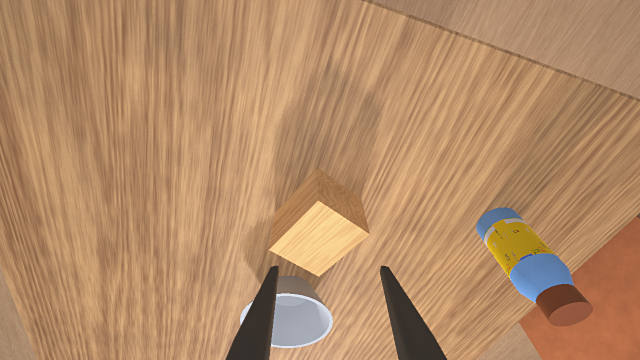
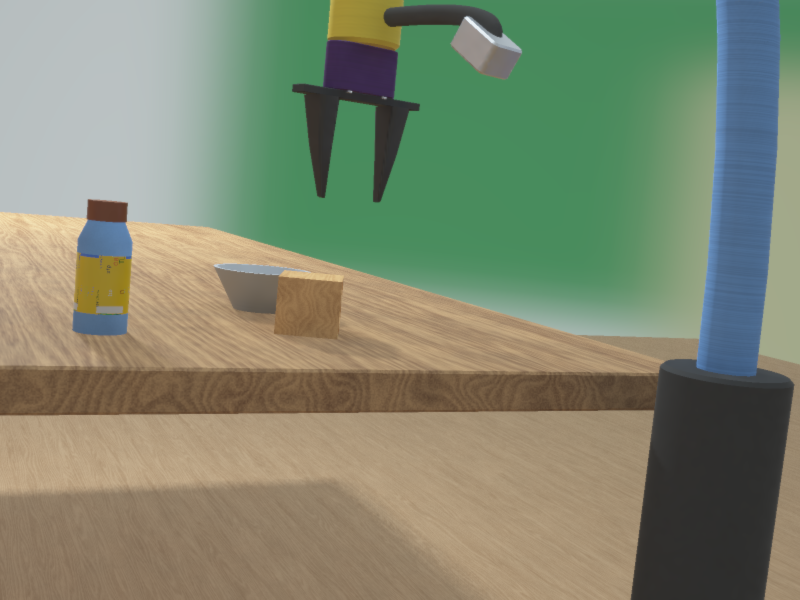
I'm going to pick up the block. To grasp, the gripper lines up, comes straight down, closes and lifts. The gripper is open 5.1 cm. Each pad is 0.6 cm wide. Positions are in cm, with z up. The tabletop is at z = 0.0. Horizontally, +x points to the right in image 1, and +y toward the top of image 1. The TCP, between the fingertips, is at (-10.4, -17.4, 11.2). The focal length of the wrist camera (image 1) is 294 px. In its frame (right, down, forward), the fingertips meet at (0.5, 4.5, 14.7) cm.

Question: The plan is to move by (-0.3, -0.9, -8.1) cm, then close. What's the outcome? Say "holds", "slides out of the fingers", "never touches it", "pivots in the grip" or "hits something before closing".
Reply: slides out of the fingers

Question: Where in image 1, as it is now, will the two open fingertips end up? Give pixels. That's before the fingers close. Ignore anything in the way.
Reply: (286, 191) and (353, 192)

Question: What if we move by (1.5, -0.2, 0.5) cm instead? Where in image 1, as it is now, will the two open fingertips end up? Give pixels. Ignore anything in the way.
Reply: (308, 278) and (412, 278)

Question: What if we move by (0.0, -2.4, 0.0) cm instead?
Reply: (282, 299) and (375, 299)

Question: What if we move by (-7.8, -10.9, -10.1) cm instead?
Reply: (216, 265) and (268, 265)

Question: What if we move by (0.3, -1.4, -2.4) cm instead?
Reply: (289, 254) and (374, 254)

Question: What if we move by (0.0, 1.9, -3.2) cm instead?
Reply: (281, 200) and (372, 201)

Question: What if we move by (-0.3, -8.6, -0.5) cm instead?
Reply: (285, 351) and (361, 350)

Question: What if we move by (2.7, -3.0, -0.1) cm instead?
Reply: (331, 303) and (422, 303)

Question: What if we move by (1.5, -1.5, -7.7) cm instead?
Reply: (310, 201) and (377, 201)
